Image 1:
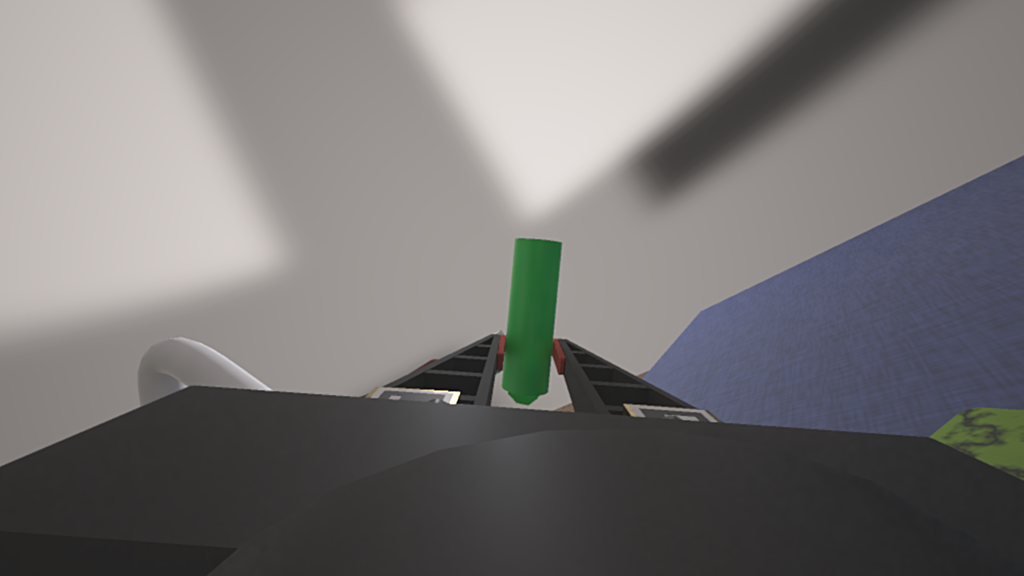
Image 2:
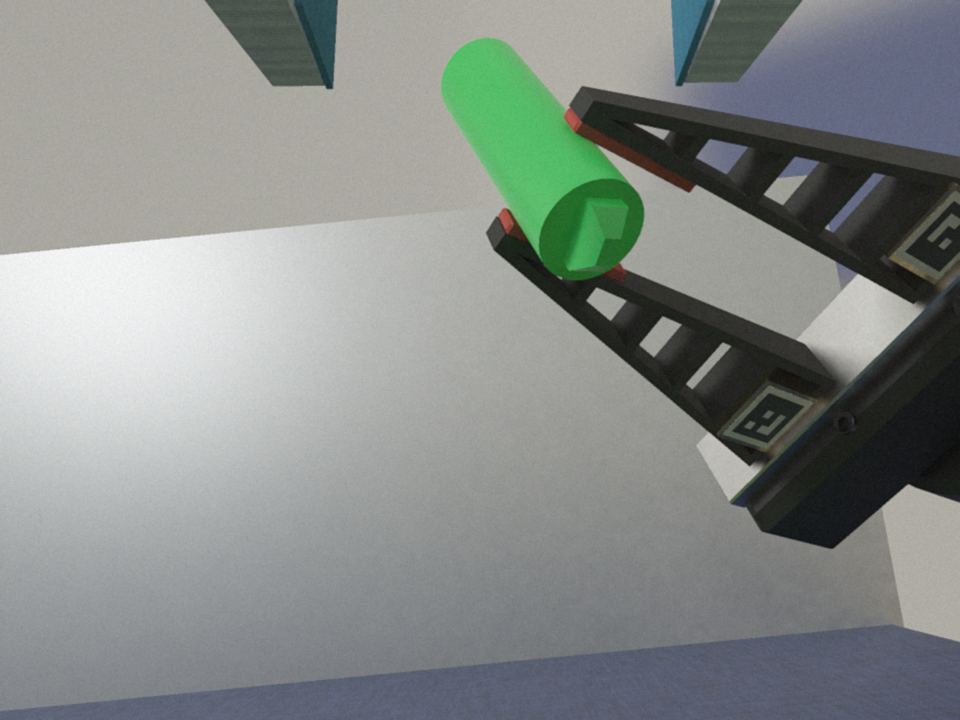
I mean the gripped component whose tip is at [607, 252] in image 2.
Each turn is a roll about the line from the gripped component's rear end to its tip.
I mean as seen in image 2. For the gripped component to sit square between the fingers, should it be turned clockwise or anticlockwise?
Clockwise
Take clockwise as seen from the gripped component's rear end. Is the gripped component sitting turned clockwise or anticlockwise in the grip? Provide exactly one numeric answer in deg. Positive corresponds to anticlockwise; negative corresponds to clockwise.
-18.5
